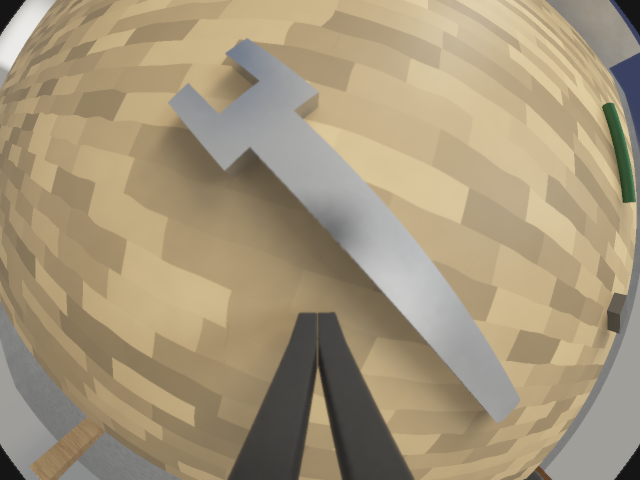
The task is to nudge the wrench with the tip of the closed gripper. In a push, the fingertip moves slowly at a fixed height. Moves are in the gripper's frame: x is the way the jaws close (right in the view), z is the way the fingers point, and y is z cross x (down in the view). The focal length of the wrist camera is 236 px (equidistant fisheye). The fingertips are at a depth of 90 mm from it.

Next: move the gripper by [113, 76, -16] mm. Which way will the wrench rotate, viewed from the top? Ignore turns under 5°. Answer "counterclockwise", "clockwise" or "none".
none
